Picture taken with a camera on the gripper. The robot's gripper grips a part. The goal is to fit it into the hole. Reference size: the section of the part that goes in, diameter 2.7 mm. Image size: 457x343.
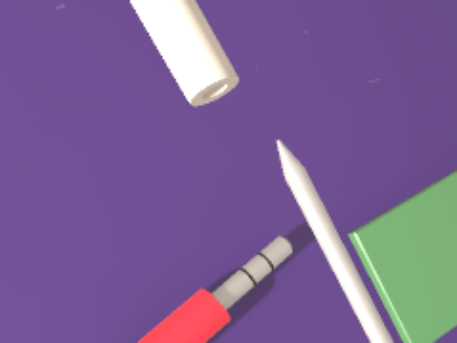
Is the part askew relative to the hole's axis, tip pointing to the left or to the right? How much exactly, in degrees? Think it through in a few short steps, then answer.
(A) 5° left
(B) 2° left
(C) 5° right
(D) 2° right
Tip at (277, 140)
20 mm back along its center line: (355, 290)
If it were straight, that would be at (360, 288)
The difference has a component of 5.3 px to the left
At about 7.82 px/mm, that's 5.3 / 7.82 = 0.7 mm
Its tail end leans asin(0.7 / 20) = 2° that way, so its tip points to the right
Answer: D

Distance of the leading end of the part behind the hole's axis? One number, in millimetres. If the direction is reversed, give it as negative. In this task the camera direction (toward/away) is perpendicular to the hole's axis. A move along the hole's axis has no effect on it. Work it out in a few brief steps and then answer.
Tip at (277, 140), hole at (214, 91)
Gap along the axis ≈ 9.3 mm
Pushed straight in, it lands at (235, 65)
Its miss has a component of 13.1 px toward the viewer
Scale that way ≈ 2.49 px/mm
Offset = 13.1 / 2.49 = 5.3 mm
Answer: -5.3

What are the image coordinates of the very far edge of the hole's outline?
(216, 94)

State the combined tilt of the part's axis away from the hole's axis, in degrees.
4
